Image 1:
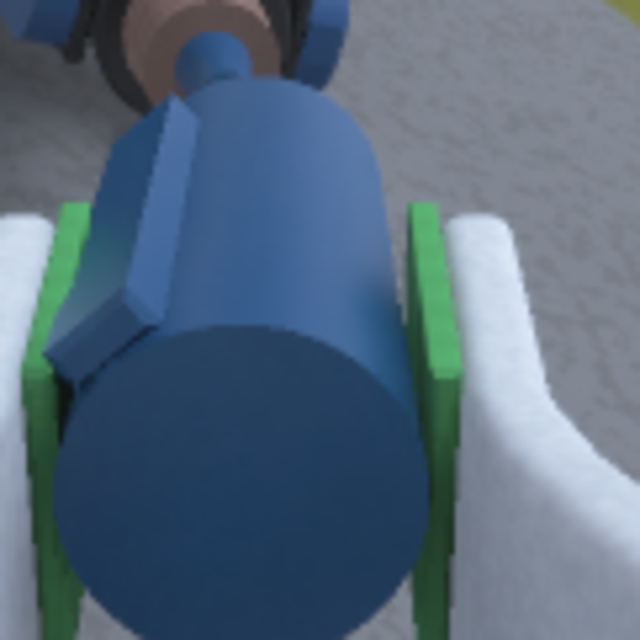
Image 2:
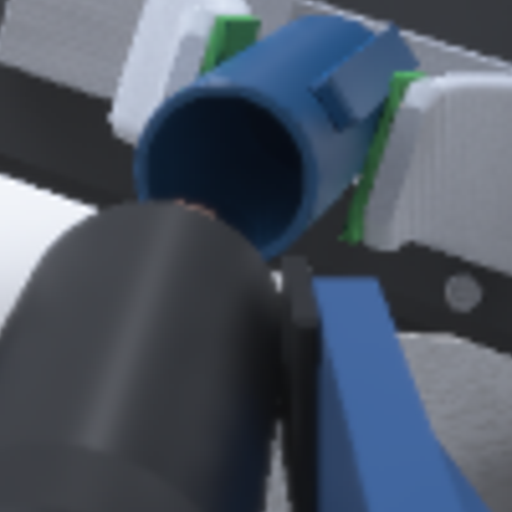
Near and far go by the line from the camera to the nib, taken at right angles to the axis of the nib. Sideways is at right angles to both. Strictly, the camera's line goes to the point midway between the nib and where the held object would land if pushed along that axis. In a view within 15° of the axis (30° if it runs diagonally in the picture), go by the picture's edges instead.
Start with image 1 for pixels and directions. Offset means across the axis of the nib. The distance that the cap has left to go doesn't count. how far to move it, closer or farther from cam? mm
farther, 1.1 mm

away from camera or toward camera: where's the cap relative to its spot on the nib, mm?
toward camera, 1.1 mm

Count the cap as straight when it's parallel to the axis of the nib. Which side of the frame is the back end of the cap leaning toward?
Left

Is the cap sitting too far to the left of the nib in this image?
Yes

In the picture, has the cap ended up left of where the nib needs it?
Yes

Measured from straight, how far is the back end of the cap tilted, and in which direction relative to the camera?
6°, toward the camera

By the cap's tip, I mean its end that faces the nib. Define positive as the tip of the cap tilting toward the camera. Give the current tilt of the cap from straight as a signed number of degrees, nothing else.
-6
